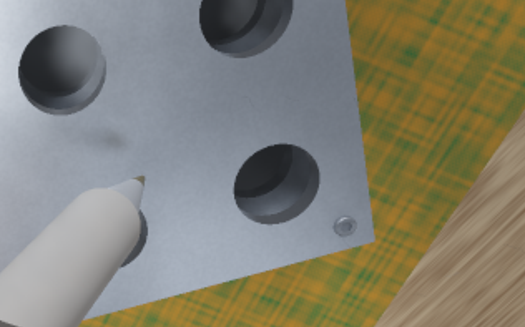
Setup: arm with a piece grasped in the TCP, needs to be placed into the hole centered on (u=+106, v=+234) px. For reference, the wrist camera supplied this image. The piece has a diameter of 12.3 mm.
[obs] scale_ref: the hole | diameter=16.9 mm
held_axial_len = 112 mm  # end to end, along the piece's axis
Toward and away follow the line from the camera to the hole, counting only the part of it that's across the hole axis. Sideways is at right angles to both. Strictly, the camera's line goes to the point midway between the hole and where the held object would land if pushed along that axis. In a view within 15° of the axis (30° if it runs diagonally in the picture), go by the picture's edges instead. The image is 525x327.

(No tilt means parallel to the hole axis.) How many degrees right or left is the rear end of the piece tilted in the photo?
21° left.
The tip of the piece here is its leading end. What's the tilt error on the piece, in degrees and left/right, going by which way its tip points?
21° right
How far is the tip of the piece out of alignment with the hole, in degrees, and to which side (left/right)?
21 degrees, right
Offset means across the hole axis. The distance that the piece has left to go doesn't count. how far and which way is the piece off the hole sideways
10.1 mm right
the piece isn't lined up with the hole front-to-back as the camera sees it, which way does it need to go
back, away from the camera
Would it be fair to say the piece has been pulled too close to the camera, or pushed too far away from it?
pulled
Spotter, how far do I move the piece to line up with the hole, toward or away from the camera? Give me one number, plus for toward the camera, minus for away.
-12.5 mm
